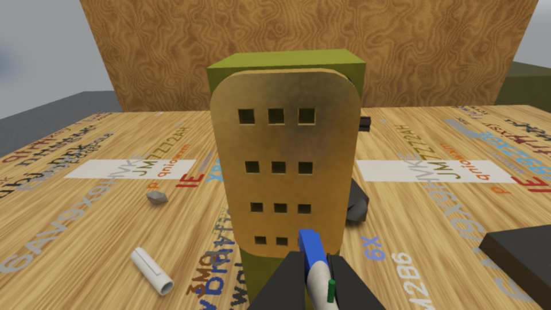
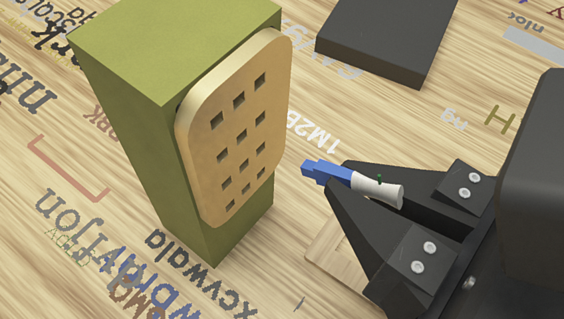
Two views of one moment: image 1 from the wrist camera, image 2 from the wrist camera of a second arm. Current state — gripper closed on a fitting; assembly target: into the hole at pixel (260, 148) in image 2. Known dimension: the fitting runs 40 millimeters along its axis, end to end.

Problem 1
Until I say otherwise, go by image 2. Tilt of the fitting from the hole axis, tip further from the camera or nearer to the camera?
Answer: further
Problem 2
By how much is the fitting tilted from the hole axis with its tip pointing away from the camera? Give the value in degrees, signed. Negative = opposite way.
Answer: 15
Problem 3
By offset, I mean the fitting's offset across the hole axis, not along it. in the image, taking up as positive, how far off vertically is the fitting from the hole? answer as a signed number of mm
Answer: +4 mm
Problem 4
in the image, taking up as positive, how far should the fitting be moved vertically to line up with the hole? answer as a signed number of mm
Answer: -4 mm
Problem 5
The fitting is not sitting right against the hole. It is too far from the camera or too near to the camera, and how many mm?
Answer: Too near to the camera, by 8 mm.
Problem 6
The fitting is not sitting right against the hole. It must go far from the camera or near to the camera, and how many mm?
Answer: Far from the camera, by 8 mm.
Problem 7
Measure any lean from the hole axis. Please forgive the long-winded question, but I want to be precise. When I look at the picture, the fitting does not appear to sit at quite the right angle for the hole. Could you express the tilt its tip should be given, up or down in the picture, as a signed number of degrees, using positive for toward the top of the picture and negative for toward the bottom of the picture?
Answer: +15°
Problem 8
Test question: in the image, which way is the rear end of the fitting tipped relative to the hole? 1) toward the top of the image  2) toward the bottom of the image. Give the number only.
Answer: 1
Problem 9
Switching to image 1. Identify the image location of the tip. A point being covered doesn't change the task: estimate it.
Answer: (305, 235)
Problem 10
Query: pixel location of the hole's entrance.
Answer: (304, 209)
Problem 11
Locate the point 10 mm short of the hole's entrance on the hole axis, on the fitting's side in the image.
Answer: (304, 226)
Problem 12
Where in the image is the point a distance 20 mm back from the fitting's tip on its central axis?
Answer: (316, 276)
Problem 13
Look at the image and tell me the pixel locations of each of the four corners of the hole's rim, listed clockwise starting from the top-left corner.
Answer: (298, 204), (311, 204), (310, 214), (298, 214)
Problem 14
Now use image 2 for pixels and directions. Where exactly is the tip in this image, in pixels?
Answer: (304, 167)
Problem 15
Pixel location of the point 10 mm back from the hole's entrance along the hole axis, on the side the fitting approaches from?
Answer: (279, 161)
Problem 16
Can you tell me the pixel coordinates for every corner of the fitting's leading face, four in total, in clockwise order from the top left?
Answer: (306, 158), (308, 167), (301, 175), (299, 167)
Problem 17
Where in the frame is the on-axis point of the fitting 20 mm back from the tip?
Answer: (348, 181)
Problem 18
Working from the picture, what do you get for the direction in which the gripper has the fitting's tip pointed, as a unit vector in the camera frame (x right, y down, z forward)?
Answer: [-0.82, -0.26, 0.51]
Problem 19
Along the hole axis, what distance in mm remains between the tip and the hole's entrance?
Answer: 22 mm
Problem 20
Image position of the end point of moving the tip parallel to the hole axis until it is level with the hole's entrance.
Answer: (260, 137)
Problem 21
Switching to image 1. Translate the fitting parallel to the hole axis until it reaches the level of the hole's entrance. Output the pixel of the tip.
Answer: (305, 193)
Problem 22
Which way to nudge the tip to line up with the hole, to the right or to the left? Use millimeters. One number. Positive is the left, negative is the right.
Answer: 0
